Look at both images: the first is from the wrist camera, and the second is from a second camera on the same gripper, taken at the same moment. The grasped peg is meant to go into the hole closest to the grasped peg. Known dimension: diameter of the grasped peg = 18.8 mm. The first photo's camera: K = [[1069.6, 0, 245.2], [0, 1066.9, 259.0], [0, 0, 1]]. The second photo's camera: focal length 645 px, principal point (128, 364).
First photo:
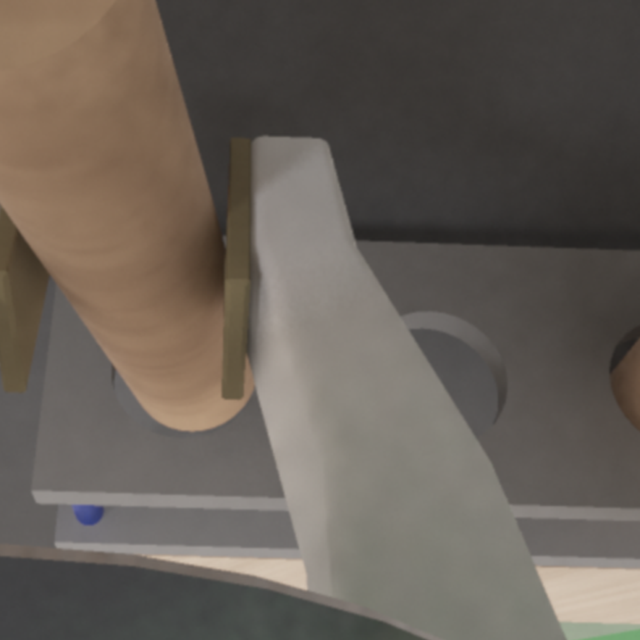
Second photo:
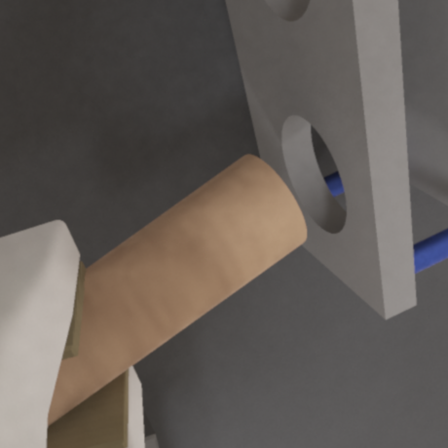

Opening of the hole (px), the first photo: (184, 368)
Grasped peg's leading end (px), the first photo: (194, 368)
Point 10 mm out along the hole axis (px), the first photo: (184, 341)
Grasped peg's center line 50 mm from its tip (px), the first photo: (126, 226)
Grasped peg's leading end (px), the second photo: (273, 200)
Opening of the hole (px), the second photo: (312, 176)
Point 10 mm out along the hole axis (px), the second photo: (264, 199)
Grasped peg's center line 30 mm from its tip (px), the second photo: (136, 297)
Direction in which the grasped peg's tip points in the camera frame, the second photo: [0.81, -0.58, 0.01]
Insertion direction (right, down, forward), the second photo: [0.90, -0.43, 0.00]
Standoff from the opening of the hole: 10 mm
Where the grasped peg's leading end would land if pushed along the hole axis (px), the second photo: (323, 176)
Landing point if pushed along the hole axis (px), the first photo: (194, 394)
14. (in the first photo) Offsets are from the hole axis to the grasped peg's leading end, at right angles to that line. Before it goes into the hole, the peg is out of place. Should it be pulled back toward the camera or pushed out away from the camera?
Pushed out
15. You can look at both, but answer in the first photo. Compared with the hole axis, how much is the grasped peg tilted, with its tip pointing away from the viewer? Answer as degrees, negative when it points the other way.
6.2
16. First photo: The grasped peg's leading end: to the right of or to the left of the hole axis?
Right
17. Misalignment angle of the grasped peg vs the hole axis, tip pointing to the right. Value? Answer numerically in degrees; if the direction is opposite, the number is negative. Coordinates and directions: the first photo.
8.0
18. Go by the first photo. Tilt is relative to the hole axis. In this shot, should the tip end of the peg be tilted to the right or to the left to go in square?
It should be tilted to the left.
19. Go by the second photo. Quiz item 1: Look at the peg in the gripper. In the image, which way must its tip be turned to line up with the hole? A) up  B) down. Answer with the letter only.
B
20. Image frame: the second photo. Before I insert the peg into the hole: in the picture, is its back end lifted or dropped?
Dropped
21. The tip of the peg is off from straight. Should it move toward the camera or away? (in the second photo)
toward
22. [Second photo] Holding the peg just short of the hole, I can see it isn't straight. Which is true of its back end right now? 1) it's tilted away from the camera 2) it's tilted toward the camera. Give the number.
2
